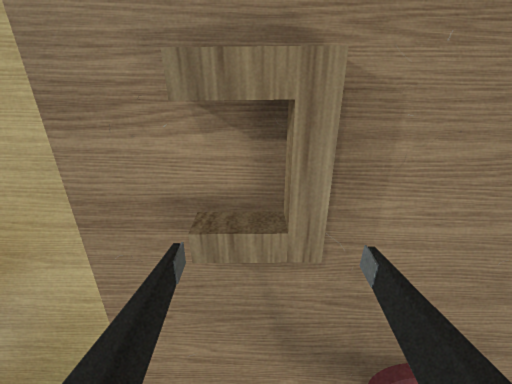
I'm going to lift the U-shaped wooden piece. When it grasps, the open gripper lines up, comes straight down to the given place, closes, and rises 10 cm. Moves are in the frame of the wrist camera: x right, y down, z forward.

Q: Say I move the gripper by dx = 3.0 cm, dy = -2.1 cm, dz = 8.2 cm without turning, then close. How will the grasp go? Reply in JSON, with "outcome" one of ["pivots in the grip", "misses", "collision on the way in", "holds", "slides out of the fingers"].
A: {"outcome": "holds"}
